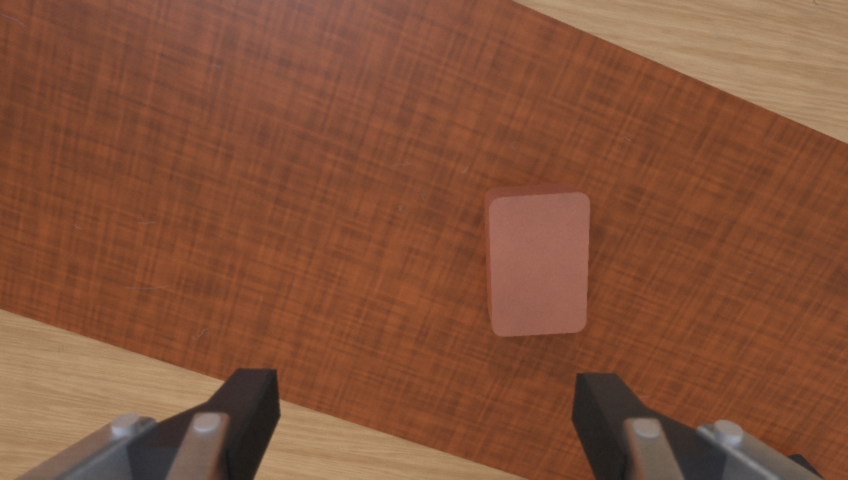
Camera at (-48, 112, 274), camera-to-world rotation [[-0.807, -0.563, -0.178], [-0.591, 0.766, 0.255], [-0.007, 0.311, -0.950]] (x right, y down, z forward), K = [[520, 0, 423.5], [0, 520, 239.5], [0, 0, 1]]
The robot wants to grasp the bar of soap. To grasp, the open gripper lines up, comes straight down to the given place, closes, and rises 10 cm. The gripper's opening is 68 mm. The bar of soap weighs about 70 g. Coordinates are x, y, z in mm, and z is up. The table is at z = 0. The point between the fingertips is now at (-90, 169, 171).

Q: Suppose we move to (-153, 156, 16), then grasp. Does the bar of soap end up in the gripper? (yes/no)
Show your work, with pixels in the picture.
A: Open fingertips: (474, 263) and (602, 265)
Their height above the table: 16 mm
Way in: clear.
The fingers overlap it by 7 mm from their tips.
Width at the pads: 50 mm
Once gripped, the pads press on it about 5° from head-on.
Weight: about 70 g
Center of mass: (534, 260), 1 mm horizontally from the middle of where it's gripped
The pads can hold that.
Answer: yes

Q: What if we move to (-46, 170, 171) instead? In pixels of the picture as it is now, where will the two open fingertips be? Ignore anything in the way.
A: (106, 294) and (419, 297)

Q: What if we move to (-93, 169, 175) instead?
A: (287, 410) and (589, 414)

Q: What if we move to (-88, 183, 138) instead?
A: (280, 355) and (509, 358)

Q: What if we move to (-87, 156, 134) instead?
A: (329, 279) and (562, 282)

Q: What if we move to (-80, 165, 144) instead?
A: (284, 305) and (531, 308)

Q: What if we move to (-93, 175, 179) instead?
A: (268, 439) and (577, 443)

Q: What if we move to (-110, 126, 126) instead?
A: (454, 238) and (682, 241)
